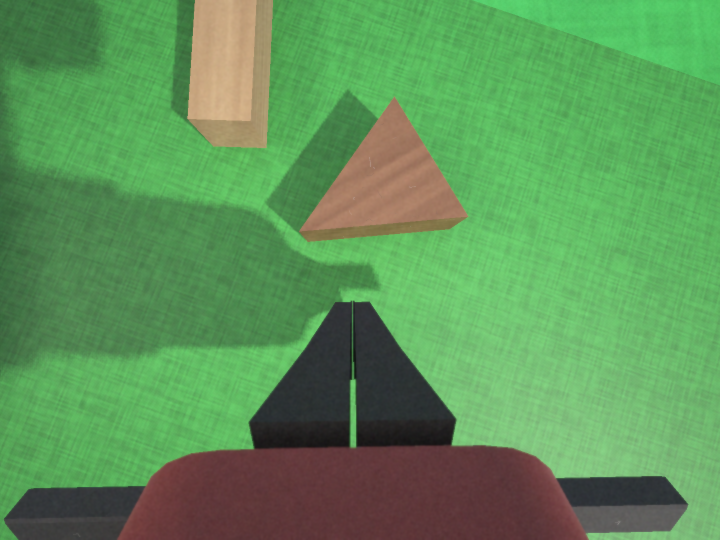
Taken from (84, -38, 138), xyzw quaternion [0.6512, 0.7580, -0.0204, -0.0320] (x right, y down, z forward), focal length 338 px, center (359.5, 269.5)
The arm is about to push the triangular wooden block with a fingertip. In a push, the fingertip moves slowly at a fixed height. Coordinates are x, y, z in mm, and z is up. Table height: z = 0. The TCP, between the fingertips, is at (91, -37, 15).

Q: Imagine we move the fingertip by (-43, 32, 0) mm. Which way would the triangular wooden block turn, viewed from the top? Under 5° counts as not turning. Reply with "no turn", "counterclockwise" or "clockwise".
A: counterclockwise
